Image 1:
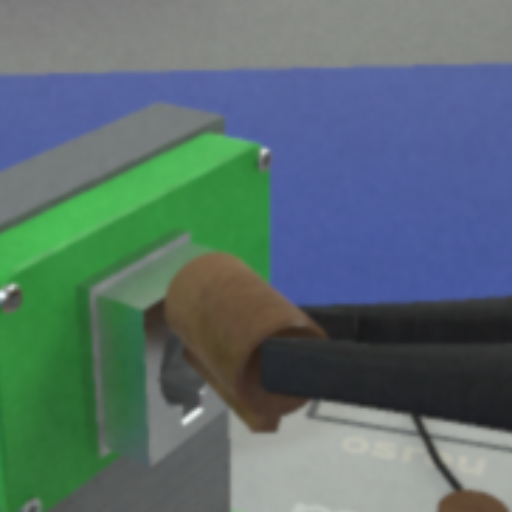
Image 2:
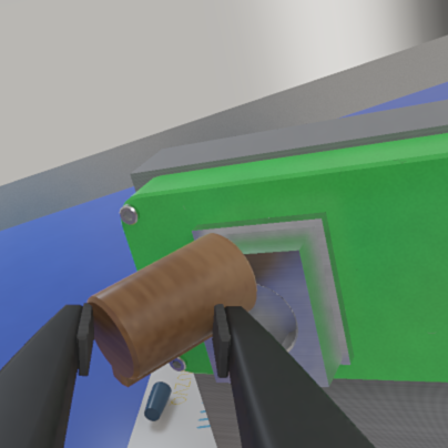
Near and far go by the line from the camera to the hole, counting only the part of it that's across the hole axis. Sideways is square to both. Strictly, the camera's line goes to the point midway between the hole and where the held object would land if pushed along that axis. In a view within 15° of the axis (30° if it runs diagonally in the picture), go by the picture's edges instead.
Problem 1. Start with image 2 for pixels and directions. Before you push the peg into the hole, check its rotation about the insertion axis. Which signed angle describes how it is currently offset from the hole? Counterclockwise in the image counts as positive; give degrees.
-17°
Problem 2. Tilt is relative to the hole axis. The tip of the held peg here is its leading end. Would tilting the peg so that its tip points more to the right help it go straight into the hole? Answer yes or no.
no
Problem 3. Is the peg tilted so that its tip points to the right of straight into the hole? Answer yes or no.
yes
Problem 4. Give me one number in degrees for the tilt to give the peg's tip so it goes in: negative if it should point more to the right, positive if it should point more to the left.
+20°
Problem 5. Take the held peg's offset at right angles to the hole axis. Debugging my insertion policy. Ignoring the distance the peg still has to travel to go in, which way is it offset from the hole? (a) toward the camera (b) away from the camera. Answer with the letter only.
a
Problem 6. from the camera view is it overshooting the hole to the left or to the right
to the left
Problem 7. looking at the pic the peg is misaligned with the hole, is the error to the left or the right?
to the left
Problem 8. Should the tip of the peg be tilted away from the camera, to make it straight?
Yes
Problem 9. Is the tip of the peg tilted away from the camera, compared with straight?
No
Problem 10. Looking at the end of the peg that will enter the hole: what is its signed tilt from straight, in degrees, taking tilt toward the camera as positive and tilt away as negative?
21°
